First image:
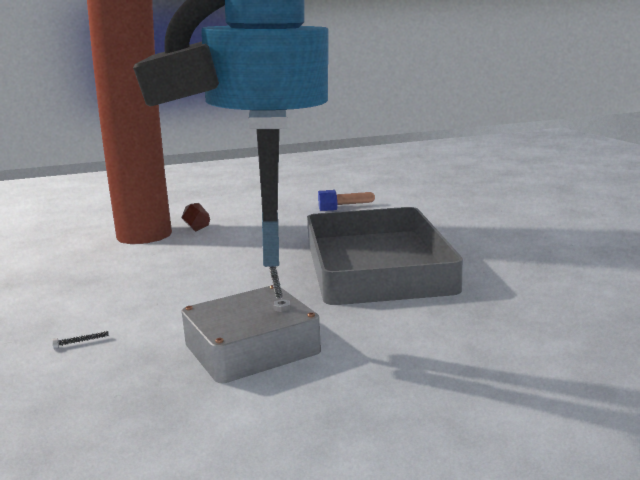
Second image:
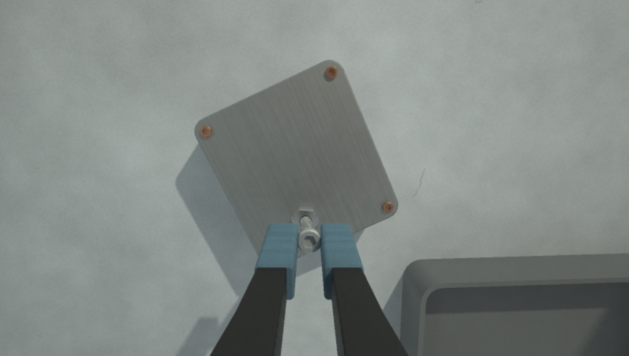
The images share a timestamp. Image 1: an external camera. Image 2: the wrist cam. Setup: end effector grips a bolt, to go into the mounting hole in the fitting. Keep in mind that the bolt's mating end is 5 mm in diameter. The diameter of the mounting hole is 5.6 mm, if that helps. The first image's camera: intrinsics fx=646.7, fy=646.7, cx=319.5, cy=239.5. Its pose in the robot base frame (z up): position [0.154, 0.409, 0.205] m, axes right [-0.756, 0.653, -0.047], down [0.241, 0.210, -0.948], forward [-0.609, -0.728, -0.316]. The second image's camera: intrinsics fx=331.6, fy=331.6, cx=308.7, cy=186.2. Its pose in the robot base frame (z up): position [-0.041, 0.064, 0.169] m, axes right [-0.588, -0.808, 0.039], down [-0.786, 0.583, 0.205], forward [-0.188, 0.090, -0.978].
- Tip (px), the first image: [279, 297]
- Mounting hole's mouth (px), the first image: [281, 302]
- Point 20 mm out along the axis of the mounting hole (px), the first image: [279, 274]
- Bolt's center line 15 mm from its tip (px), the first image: [274, 277]
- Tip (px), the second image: [305, 222]
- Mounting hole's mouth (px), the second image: [305, 221]
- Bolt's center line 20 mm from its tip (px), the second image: [307, 231]
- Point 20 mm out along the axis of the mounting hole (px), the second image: [307, 237]
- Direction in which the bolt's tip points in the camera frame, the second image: [-0.04, -0.06, 1.00]
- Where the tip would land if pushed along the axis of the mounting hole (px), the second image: [305, 219]
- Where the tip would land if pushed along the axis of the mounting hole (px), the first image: [279, 302]
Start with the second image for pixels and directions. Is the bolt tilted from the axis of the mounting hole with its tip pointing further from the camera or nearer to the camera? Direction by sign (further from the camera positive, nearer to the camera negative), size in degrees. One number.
8.2
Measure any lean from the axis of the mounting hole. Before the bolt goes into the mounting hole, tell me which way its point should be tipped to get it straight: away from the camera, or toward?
Toward
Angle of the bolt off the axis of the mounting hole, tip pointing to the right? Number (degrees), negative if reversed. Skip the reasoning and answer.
-0.9
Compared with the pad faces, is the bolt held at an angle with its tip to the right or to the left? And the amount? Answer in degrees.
Left, 2.4°
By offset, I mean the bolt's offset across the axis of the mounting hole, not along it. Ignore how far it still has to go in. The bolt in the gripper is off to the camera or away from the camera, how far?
To the camera, 1.1 mm.
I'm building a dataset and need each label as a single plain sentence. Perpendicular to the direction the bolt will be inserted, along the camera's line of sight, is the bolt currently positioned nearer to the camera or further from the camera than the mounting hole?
It is positioned nearer to the camera.
